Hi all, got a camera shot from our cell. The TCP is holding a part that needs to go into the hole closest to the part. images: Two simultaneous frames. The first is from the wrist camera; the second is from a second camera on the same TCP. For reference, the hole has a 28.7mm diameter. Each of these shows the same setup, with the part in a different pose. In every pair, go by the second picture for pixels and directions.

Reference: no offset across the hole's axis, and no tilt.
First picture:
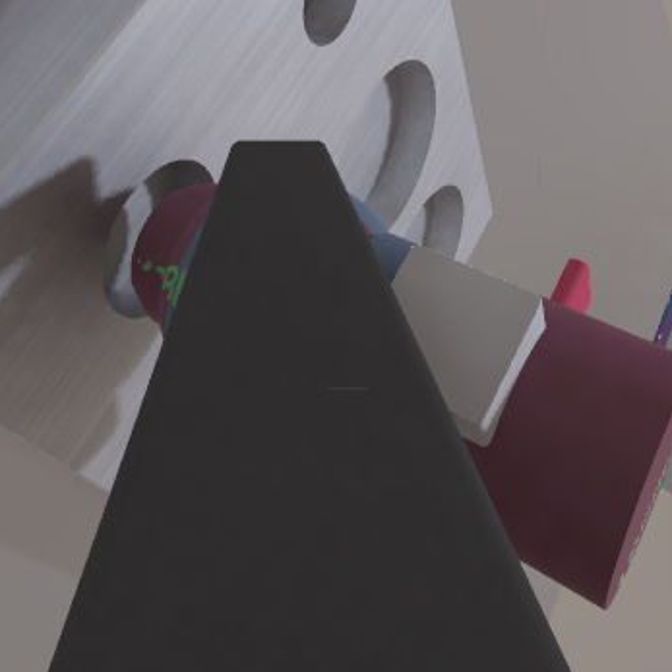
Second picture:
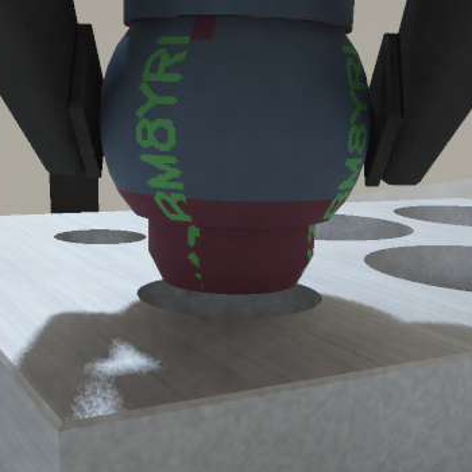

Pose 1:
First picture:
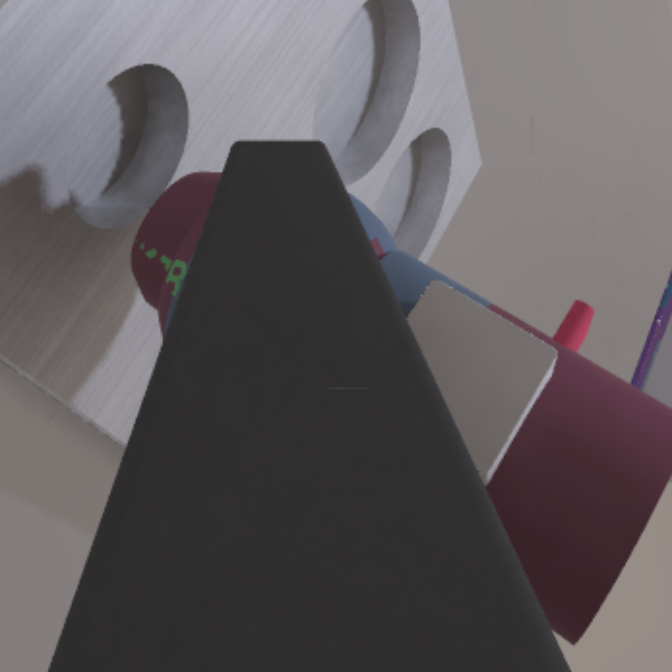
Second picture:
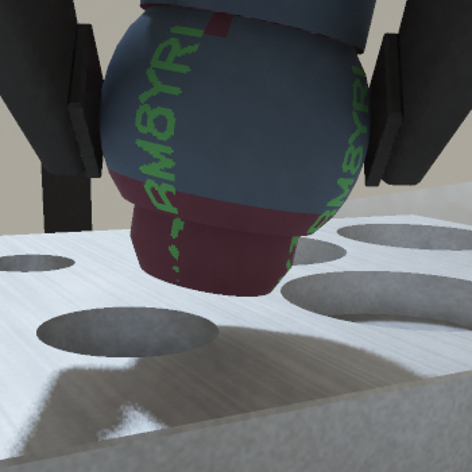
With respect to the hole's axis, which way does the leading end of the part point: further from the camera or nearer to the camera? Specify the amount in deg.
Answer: further, 1°
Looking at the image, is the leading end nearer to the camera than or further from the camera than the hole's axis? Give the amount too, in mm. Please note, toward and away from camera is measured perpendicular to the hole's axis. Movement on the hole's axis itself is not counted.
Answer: nearer, 1.2 mm
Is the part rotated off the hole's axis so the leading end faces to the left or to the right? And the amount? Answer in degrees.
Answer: left, 9°
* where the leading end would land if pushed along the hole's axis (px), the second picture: [205, 331]
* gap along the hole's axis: 8.9 mm
